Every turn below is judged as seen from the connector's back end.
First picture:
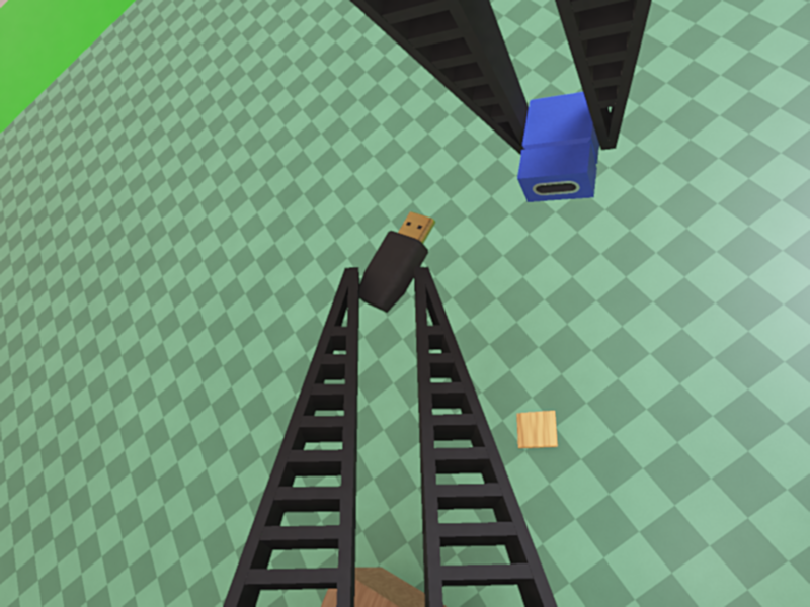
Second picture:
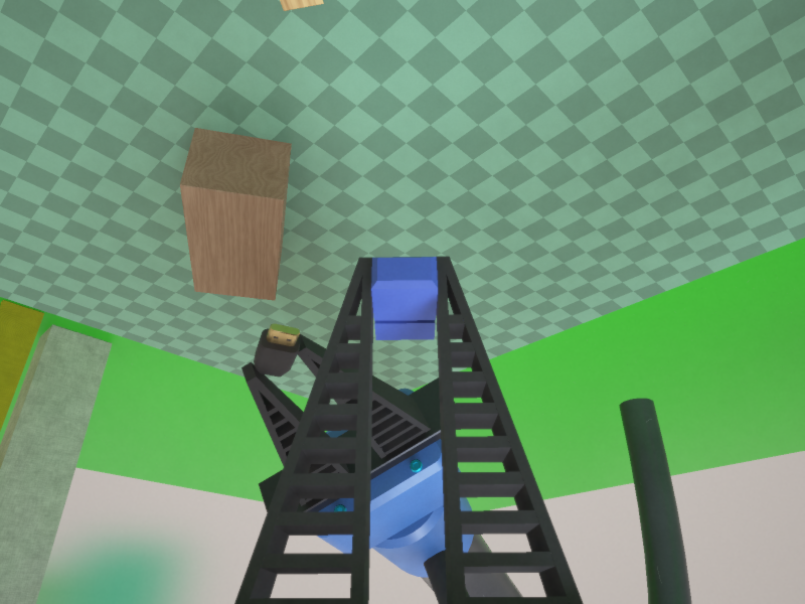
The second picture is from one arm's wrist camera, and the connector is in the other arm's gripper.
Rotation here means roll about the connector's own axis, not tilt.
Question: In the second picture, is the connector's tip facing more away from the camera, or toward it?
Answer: toward

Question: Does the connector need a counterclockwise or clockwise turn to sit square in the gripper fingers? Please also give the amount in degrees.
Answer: clockwise, 34 deg
